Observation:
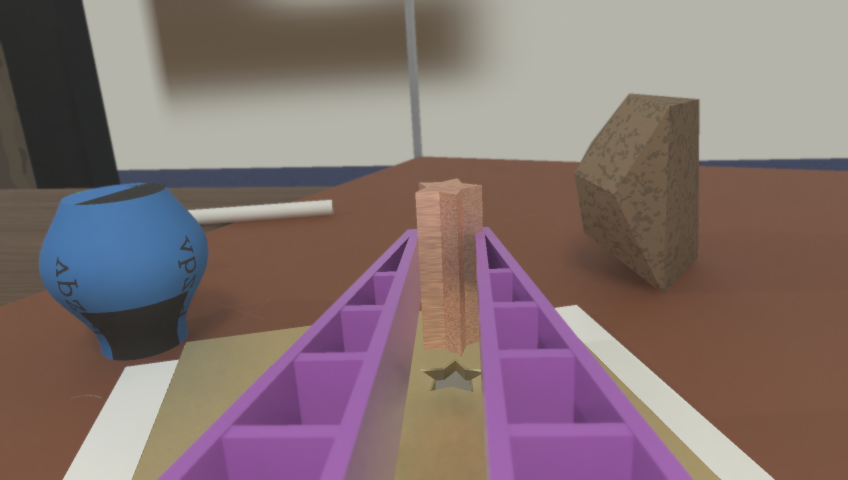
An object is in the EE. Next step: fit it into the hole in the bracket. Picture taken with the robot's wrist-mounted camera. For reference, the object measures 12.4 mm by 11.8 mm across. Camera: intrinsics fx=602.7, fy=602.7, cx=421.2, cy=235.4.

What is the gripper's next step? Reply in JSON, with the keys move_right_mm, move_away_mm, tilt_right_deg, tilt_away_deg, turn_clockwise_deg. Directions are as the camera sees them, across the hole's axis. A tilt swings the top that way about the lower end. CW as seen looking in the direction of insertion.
{"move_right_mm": 0.0, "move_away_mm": 0.0, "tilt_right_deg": 0, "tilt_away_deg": 1, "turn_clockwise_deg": -15}

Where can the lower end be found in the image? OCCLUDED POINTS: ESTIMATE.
[451, 340]

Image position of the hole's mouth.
[453, 375]

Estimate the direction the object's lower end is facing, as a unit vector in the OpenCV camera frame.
[0.05, 0.95, 0.32]

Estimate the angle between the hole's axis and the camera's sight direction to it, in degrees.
59.8°

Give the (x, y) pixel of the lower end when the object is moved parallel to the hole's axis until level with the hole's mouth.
[453, 375]

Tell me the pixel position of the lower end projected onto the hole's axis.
[451, 340]
